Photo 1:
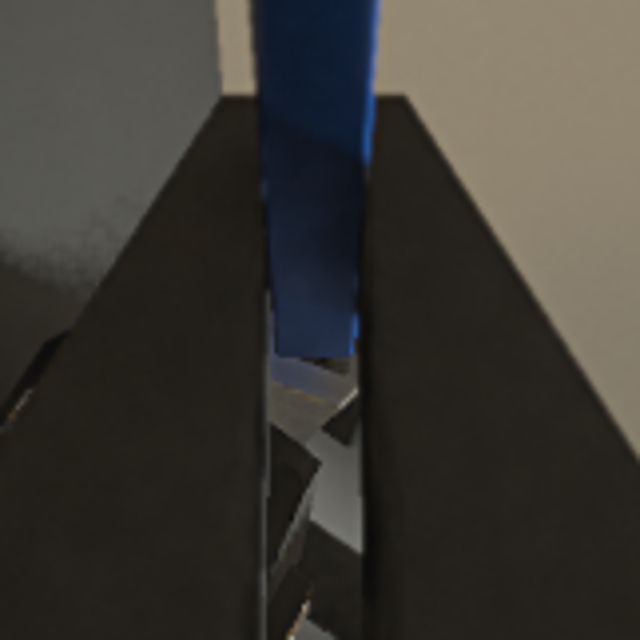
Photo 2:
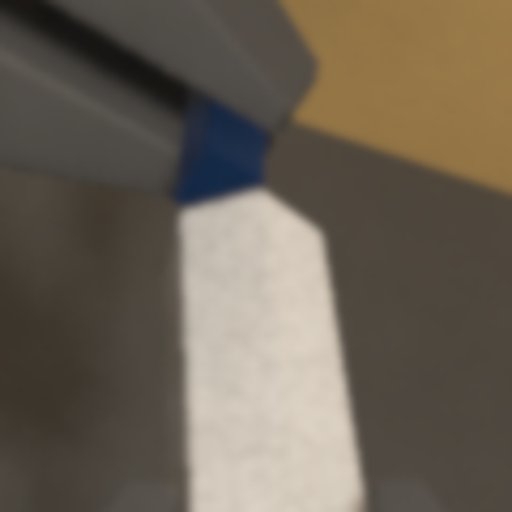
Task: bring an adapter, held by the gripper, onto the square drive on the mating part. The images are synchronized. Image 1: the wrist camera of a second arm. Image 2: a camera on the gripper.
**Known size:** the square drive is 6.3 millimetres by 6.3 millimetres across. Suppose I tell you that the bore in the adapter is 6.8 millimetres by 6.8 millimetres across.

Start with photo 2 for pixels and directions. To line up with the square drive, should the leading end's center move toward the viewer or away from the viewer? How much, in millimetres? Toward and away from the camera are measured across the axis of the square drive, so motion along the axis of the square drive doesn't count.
Toward, 0.4 mm

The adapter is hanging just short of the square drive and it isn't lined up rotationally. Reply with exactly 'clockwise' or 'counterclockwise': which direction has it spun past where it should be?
counterclockwise

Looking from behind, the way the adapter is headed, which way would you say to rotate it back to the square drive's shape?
Clockwise.

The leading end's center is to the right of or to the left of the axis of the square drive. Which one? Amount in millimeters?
Right, 2.4 mm

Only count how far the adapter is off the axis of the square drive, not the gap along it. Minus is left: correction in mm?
-2.4 mm

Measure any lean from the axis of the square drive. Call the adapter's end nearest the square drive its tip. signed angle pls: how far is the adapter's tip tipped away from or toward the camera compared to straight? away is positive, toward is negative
-8°

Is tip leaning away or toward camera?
toward

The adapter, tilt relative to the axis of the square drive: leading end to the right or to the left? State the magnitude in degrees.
Left, 5 degrees
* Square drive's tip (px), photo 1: x=314, y=315
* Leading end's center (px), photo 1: x=323, y=324
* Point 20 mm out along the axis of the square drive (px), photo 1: x=314, y=381
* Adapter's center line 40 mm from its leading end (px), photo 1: x=292, y=375
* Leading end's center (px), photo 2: x=242, y=252
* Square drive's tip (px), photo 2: x=218, y=190
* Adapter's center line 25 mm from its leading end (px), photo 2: x=261, y=468
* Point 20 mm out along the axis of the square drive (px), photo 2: x=208, y=307
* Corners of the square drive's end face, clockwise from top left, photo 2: x=206, y=147, x=266, y=180, x=230, y=232, x=171, y=200
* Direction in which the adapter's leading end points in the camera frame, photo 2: [-0.10, -0.53, 0.84]
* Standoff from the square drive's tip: 10.5 mm
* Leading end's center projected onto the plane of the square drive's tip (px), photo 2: x=245, y=195
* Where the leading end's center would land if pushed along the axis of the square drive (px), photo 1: x=323, y=286
